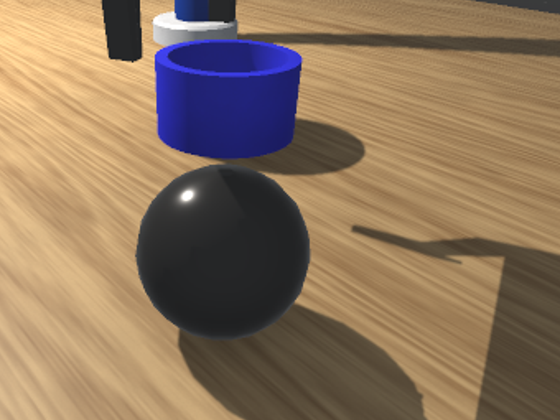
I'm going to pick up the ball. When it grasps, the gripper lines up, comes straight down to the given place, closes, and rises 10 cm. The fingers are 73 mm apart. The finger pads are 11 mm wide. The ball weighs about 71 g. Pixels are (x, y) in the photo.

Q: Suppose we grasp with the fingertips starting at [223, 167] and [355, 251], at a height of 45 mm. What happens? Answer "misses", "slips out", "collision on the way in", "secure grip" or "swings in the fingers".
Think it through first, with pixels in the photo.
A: Way in: clear.
The fingers overlap it by 11 mm from their tips.
They meet a corner or a slope.
That's too steep for friction to hold.
Answer: slips out
